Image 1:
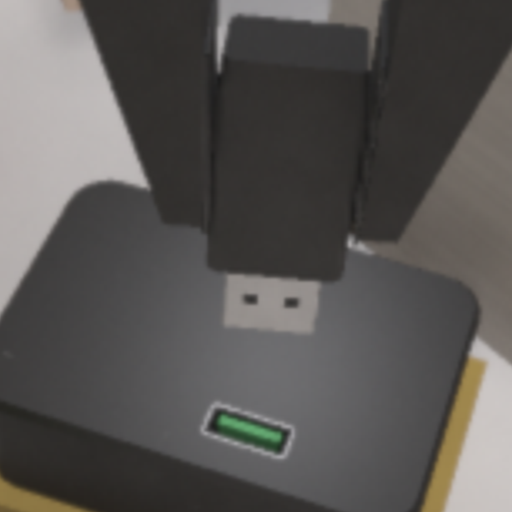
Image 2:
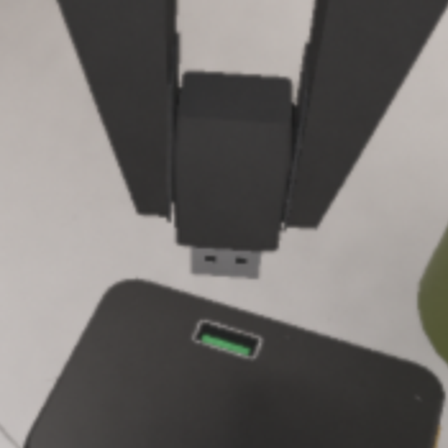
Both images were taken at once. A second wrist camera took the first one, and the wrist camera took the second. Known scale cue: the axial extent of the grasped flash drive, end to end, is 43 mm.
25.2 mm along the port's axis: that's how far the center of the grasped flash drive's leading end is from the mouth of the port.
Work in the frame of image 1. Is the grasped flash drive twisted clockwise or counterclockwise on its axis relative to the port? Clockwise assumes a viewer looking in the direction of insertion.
counterclockwise
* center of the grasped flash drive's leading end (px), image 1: (268, 318)
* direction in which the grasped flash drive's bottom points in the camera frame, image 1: [-0.08, 0.66, 0.74]

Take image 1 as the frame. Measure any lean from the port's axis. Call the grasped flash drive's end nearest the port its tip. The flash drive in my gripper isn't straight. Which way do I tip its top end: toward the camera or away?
Toward the camera.

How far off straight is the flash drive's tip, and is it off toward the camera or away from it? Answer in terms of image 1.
7°, toward the camera
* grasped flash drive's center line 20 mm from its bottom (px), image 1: (281, 205)
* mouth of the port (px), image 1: (248, 430)
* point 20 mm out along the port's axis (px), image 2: (234, 275)

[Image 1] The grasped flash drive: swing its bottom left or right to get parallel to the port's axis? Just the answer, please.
right

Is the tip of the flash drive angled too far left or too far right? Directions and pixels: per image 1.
Too far left
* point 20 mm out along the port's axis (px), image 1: (252, 354)

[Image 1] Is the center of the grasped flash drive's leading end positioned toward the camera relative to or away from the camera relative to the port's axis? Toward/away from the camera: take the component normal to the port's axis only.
away

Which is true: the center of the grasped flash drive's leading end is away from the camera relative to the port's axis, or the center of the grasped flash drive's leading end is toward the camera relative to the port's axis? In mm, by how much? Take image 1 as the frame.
2.4 mm away
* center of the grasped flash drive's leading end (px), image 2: (225, 266)
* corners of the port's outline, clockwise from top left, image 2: (202, 321), (260, 339), (253, 358), (194, 339)
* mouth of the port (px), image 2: (227, 339)
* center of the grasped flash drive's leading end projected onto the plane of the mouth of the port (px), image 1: (261, 417)
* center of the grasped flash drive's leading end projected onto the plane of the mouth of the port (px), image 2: (217, 348)

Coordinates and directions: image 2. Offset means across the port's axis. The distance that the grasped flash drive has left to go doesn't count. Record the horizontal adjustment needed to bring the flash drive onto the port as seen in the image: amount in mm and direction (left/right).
1.8 mm right

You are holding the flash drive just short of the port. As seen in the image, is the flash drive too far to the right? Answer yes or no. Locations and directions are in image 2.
No
